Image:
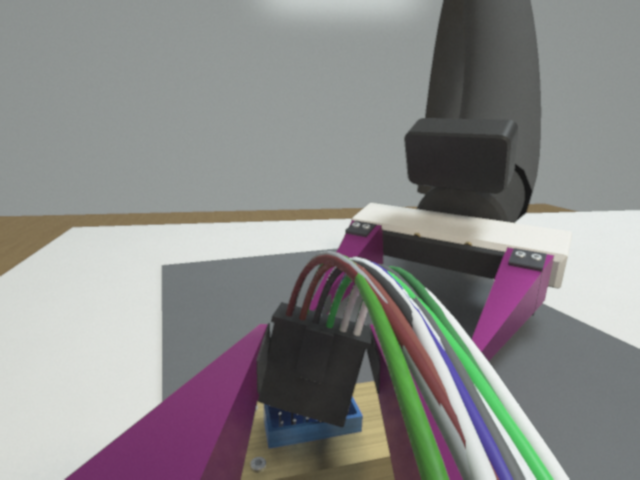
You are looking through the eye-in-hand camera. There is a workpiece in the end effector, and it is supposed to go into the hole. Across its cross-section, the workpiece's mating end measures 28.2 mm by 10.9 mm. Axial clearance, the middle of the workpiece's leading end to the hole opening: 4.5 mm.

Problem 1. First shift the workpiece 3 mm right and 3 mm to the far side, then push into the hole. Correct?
No. Swing the workpiece's upper end 11.3 degrees left and 2.0 degrees to the near side, pivoting on its lower end. Turn it 23.7 degrees counterclockwise, as seen from its upper end. Then make that move, and push it straight in.
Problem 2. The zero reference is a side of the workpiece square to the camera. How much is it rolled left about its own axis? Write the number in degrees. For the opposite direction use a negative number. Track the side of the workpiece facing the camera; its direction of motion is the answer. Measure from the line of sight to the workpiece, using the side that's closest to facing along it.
2.2
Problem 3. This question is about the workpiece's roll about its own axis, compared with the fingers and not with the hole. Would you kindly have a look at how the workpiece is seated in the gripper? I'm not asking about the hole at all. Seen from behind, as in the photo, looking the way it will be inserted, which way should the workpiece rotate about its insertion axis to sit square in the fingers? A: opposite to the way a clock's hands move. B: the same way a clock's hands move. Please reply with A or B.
A
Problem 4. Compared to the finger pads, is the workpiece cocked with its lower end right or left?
left
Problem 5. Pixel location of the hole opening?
[312, 409]
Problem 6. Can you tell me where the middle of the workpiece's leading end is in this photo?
[302, 404]
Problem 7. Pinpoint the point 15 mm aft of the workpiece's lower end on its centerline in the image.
[312, 364]
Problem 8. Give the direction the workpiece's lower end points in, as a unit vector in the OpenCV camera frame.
[-0.22, 0.95, 0.23]
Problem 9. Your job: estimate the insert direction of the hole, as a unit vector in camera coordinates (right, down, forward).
[-0.03, 0.96, 0.28]
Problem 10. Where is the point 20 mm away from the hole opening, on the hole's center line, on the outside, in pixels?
[313, 356]
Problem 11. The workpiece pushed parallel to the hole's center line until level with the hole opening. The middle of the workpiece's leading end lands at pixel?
[302, 416]
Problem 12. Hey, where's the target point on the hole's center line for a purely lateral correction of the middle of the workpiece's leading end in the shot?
[312, 397]
